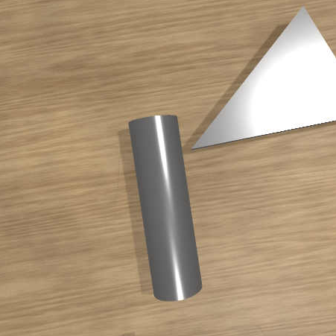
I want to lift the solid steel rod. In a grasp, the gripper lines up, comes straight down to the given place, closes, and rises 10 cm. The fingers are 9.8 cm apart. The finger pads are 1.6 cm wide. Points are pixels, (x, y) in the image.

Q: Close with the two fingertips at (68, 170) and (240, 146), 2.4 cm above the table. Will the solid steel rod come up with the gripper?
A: No
